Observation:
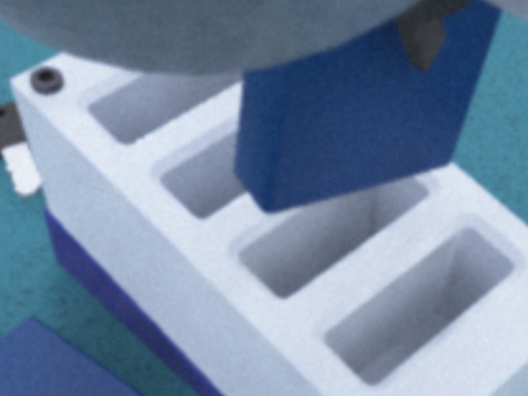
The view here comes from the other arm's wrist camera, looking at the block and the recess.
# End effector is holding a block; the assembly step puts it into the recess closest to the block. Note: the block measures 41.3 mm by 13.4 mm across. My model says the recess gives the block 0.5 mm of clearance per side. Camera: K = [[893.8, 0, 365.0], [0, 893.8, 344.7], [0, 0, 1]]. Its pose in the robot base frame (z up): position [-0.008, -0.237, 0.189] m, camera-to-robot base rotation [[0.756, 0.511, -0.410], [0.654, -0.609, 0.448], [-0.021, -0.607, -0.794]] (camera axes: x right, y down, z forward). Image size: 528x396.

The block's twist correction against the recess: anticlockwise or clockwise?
The twist correction is anticlockwise.
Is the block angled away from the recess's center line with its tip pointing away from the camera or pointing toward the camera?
toward
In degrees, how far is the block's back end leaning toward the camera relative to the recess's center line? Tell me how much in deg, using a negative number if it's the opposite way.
-10
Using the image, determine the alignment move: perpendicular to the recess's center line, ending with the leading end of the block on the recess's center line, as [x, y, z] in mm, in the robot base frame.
[-0.1, 0.0, 0.0]
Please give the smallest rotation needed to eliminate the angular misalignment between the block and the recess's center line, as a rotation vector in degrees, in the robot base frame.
[10, 3, -2]
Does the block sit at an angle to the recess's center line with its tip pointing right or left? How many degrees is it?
left, 3°
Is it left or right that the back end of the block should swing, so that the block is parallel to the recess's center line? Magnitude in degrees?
left, 3°
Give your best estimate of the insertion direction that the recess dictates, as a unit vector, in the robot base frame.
[-0.19, 0.02, -0.98]
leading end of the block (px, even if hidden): (345, 170)
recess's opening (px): (337, 217)
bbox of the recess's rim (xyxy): [233, 145, 435, 297]
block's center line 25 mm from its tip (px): (371, 53)
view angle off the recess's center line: 38°
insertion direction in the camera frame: [-0.12, 0.49, 0.87]
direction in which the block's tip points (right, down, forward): [-0.19, 0.62, 0.76]
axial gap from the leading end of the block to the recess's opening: 0.0145 m
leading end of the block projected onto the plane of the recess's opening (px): (338, 217)
